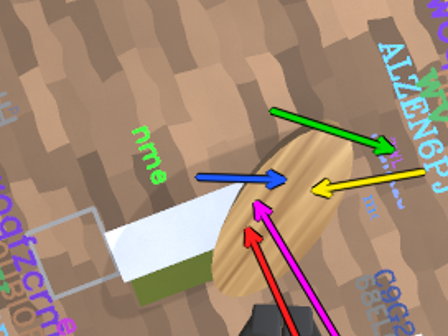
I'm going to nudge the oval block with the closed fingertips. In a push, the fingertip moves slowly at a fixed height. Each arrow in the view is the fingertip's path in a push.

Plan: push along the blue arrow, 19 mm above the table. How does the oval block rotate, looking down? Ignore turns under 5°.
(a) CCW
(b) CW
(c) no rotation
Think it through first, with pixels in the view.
The push goes from (198, 177) to (282, 179).
In the view, it goes mostly right.
The center of mass is at (282, 203).
The push's line passes above the center of mass.
Pushing right, above the center of mass, turns it clockwise.
Answer: b
